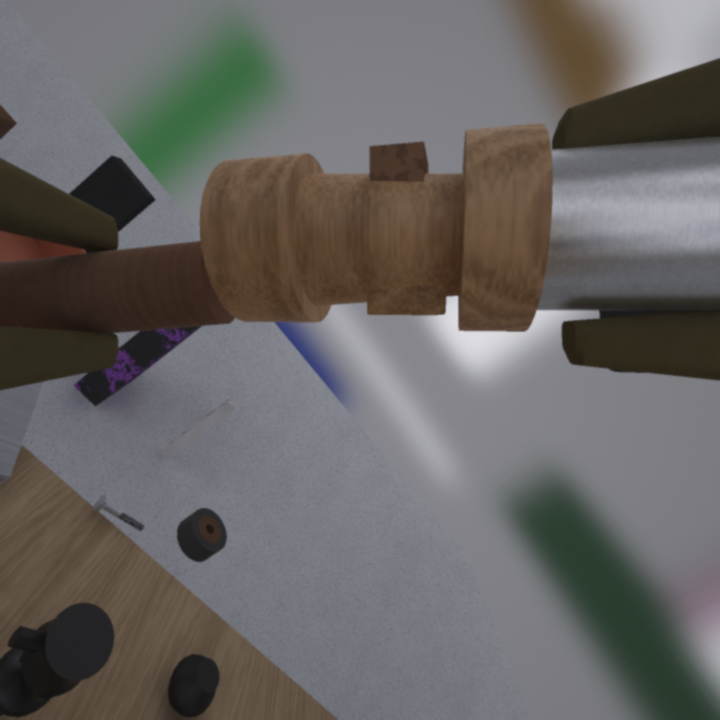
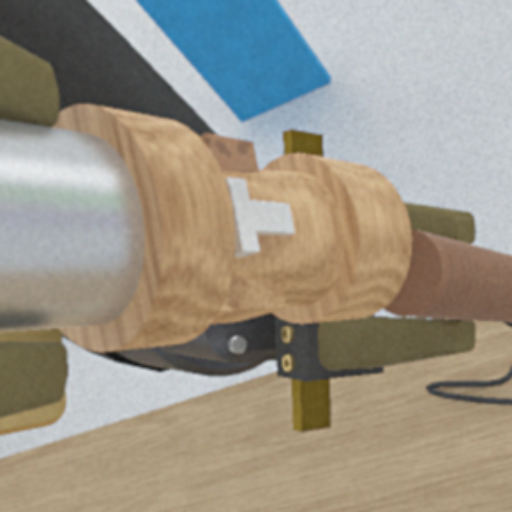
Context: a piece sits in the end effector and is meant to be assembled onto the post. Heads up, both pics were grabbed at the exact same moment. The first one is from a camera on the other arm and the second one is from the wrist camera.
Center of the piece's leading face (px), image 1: [244, 245]
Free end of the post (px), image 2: [403, 272]
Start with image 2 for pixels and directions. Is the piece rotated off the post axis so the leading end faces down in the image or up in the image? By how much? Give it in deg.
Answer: Up, 6 deg
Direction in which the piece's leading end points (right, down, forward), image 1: [-0.98, -0.03, 0.21]
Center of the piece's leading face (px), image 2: [351, 242]
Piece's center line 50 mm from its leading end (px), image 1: [521, 235]
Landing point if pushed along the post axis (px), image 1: [204, 249]
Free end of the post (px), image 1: [222, 282]
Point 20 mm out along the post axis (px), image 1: [315, 273]
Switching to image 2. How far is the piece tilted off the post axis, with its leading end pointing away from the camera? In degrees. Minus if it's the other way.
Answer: -4
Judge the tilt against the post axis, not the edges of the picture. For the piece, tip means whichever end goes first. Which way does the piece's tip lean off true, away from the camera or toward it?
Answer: Toward
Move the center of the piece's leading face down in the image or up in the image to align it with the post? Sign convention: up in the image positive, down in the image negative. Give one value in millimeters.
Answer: -4.0
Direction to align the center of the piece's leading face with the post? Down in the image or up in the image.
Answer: Down
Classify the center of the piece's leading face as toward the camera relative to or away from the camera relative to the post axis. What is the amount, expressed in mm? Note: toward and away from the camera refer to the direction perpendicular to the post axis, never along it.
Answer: Away, 7.4 mm
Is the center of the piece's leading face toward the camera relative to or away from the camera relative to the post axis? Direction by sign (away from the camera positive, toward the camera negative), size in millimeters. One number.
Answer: 7.4
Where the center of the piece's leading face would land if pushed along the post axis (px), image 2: [376, 247]
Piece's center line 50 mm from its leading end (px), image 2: [94, 231]
